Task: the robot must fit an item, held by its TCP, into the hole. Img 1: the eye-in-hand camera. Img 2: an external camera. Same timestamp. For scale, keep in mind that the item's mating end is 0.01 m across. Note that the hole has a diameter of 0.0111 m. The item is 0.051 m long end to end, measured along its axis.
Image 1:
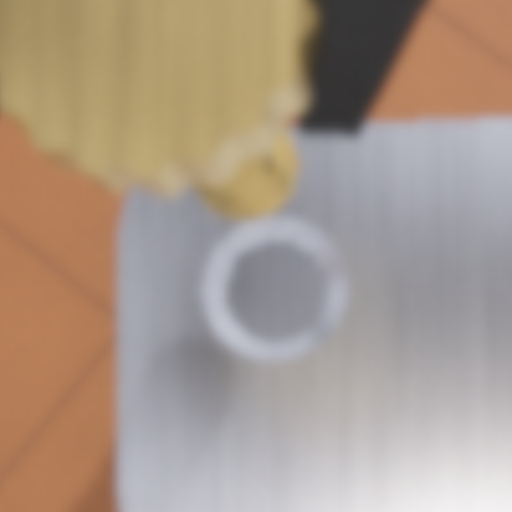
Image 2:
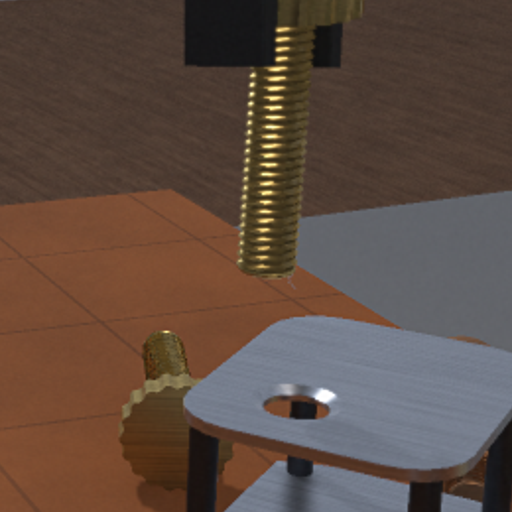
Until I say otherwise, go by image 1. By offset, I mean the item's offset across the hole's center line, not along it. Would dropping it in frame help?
Yes
